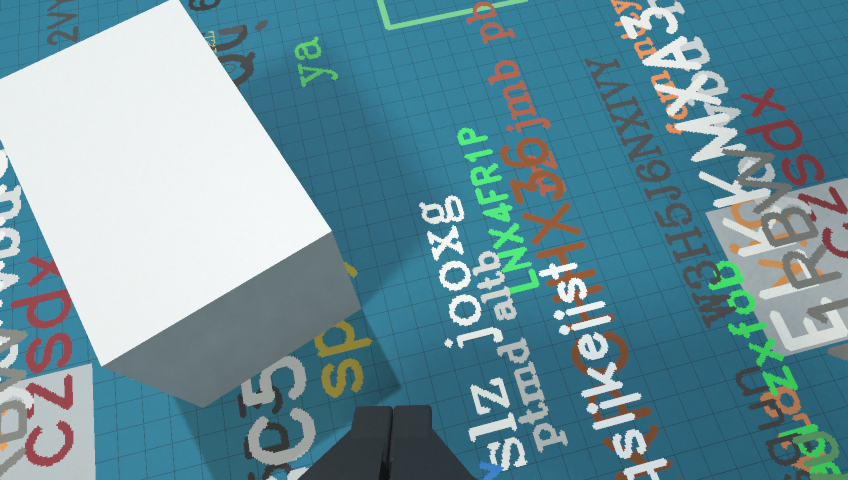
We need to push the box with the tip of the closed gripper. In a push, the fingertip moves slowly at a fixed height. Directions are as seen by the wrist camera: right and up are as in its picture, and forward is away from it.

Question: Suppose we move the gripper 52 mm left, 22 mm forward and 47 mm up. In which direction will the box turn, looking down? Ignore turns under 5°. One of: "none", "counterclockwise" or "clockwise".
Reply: none
